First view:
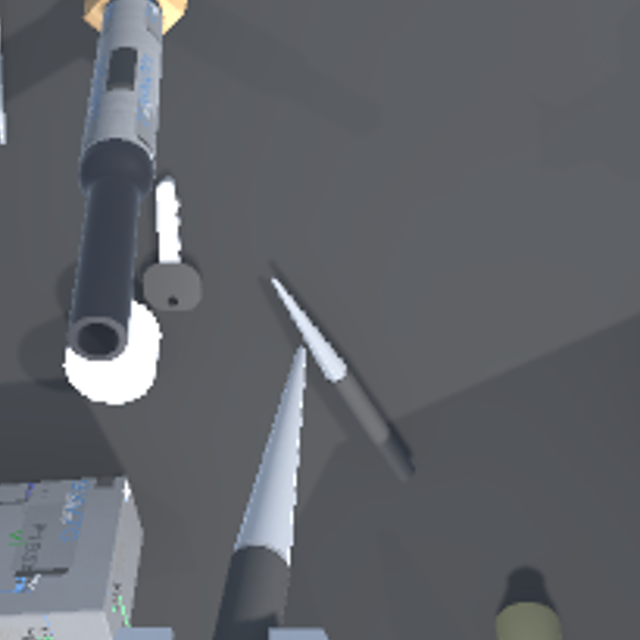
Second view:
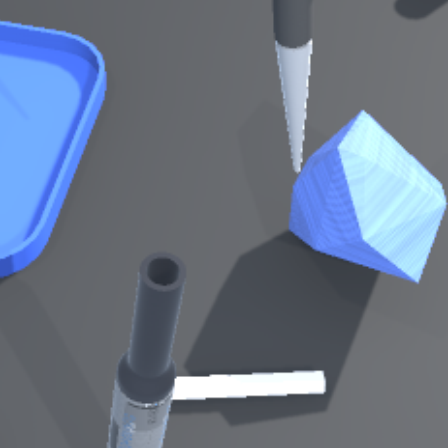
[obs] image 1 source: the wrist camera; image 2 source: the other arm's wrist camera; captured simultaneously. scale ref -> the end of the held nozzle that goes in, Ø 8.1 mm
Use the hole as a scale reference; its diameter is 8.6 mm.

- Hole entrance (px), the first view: (97, 339)
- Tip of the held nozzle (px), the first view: (301, 351)
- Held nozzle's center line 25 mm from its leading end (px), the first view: (281, 455)
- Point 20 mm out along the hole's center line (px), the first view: (89, 418)
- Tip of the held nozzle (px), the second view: (297, 169)
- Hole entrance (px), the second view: (163, 271)
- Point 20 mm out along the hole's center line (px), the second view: (170, 224)
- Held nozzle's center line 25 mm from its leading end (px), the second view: (295, 102)
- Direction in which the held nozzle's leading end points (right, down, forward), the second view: [0.11, 0.51, 0.85]
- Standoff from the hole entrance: 16 mm
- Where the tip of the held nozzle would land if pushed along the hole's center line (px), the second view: (285, 207)
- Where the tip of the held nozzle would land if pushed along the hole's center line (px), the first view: (295, 290)
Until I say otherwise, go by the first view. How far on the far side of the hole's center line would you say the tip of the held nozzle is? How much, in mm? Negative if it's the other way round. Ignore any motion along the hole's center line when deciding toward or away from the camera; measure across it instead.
-13
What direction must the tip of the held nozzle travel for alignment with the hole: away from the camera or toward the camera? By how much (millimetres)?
13 mm away
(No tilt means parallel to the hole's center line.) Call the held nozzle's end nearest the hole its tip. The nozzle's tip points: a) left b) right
b
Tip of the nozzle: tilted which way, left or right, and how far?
12° to the right
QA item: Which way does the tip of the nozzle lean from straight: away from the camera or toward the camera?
The tip leans 3° away from the camera.
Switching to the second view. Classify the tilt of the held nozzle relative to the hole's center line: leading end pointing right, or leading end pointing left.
Right
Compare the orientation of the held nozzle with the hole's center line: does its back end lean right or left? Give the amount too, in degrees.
12° left
